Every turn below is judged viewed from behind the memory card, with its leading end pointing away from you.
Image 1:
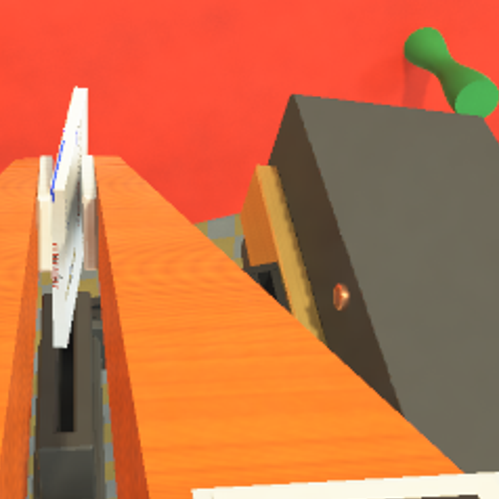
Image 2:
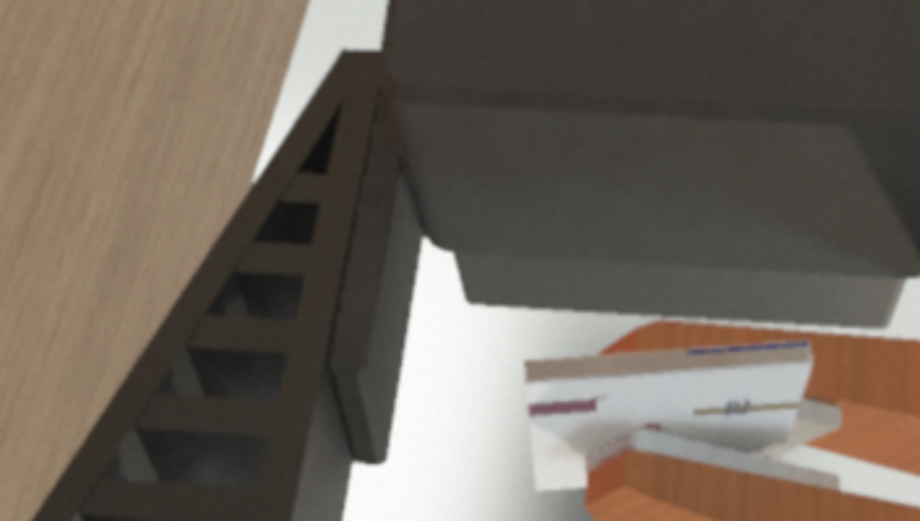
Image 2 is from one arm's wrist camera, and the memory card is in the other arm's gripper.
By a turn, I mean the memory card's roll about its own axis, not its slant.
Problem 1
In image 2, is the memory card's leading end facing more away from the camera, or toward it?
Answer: toward
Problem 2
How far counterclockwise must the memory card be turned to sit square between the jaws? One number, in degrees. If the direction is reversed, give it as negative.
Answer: 9.3
